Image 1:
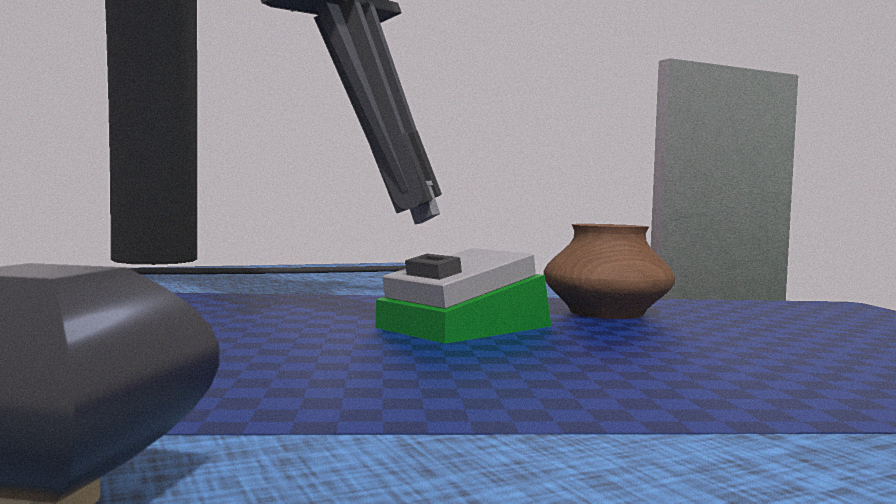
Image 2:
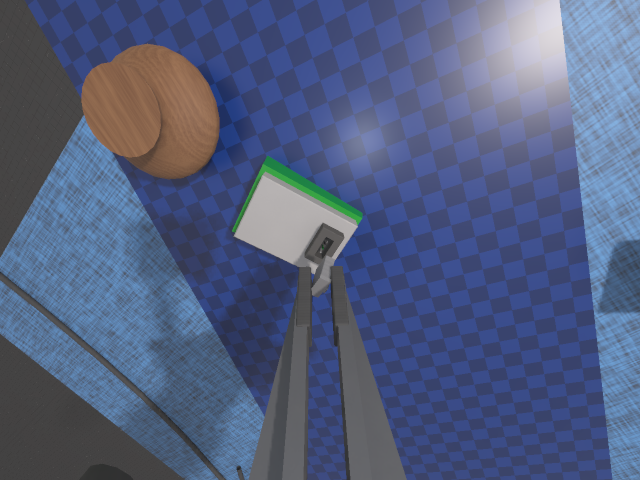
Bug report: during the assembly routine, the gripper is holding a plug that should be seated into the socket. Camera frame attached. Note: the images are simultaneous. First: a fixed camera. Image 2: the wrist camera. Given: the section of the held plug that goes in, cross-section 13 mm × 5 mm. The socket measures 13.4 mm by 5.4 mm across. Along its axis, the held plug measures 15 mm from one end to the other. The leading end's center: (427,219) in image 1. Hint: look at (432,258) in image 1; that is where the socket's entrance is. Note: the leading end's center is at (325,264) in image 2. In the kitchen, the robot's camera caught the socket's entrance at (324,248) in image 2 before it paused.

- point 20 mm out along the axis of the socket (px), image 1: (427,214)
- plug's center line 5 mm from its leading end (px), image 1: (423,208)
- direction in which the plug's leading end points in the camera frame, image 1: [0.32, 0.94, -0.11]
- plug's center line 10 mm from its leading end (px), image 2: (321,279)
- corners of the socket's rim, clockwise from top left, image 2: (325,236), (334,241), (322,259), (314,255)
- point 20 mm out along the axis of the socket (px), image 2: (325,266)
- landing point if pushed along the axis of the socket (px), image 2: (324,248)
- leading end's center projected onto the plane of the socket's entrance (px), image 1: (432,258)

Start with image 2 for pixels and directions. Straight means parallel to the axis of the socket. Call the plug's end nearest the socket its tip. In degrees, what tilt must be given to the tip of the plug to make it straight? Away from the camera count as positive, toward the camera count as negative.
+16.8°

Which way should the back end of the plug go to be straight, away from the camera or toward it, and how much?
Toward the camera, 16.8 degrees.

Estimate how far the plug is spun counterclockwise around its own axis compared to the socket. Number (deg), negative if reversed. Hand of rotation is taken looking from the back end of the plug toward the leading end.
3.7

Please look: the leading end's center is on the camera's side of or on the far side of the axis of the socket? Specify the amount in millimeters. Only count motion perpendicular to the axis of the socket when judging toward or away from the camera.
0.1 mm to the far side

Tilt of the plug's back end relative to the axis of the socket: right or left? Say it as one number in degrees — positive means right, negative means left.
-13.8

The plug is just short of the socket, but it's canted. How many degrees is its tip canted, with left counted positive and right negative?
-13.8°

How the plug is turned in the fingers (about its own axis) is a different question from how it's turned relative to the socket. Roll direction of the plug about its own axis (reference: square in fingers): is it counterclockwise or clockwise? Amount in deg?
25.2° clockwise
